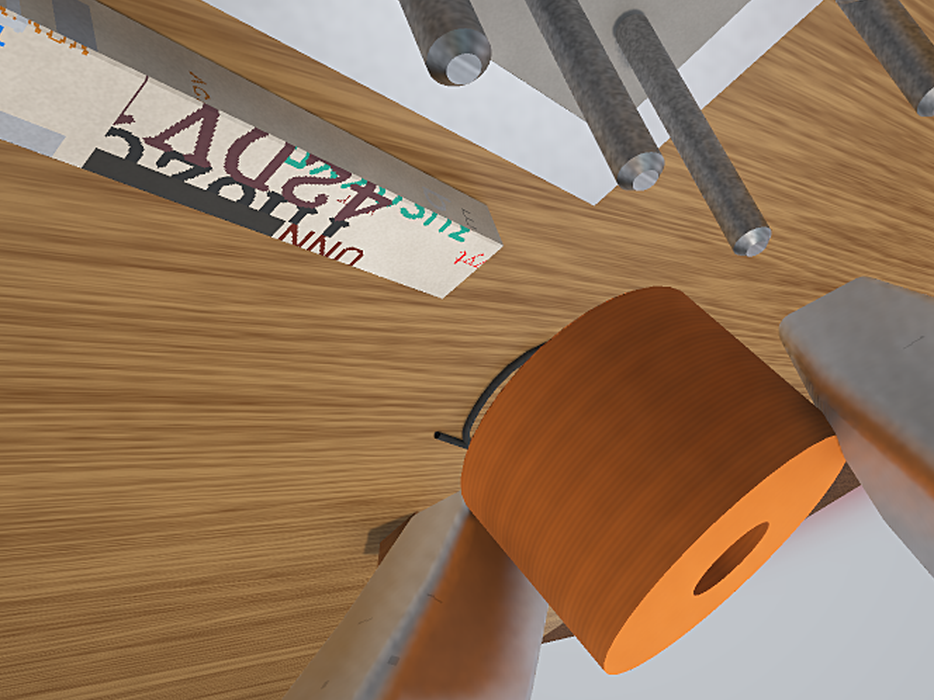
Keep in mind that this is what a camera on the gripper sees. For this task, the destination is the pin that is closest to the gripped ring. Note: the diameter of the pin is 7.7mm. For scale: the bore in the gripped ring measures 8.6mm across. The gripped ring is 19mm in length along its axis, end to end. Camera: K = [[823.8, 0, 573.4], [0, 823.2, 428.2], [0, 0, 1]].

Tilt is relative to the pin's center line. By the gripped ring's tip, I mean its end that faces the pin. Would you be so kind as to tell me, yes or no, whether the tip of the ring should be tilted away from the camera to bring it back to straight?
No
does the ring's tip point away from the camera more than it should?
yes
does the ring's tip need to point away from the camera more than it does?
no
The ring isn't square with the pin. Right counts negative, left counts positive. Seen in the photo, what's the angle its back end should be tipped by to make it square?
20°
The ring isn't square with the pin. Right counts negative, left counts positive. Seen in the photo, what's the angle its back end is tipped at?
-20°
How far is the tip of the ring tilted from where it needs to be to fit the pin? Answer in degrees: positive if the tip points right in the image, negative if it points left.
-20°
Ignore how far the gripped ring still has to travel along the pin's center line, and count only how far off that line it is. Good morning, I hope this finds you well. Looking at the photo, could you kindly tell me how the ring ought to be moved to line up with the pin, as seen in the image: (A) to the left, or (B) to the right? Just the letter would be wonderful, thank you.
B
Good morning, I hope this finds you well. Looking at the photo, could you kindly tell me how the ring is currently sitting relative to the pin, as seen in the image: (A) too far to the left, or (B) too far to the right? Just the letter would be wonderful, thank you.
A
